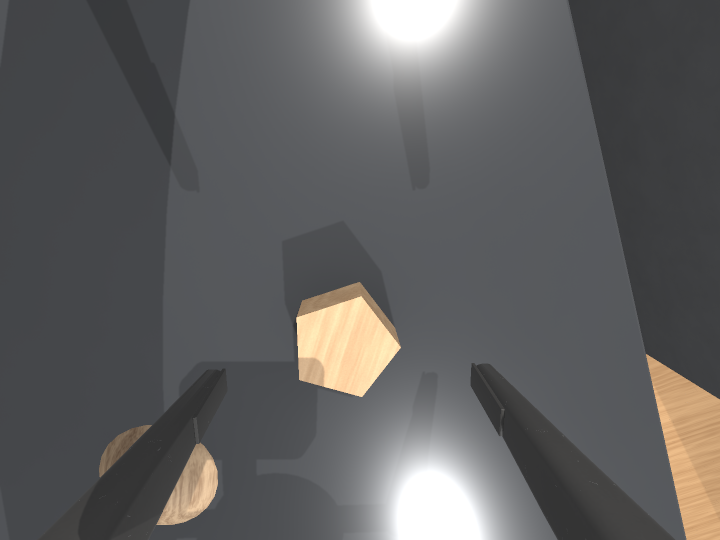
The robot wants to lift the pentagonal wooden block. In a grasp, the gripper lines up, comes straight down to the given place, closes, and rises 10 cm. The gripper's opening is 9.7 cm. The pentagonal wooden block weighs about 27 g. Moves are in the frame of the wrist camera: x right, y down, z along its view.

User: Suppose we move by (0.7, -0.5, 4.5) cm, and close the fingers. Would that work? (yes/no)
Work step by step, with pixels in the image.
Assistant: Open fingertips: (269, 347) and (462, 343)
Their height above the table: 1.5 cm
Way in: clear.
The fingers overlap it by 1.1 cm from their tips.
Width at the pads: 4.8 cm
Once gripped, the pads press on it head-on.
Weight: about 27 g
Center of mass: (344, 337), 0.4 cm horizontally from the middle of where it's gripped
The pads can hold that.
Answer: yes

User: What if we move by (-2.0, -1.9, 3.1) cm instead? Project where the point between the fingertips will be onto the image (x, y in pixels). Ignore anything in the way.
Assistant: (309, 318)

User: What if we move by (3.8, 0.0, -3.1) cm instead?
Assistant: (463, 399)

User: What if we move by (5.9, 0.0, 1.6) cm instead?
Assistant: (486, 367)

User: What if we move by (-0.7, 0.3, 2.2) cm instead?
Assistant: (335, 370)

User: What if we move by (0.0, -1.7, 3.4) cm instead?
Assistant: (351, 322)

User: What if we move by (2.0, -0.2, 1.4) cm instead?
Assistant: (397, 362)

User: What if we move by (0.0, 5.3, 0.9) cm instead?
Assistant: (350, 497)

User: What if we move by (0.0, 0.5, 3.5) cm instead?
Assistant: (351, 369)
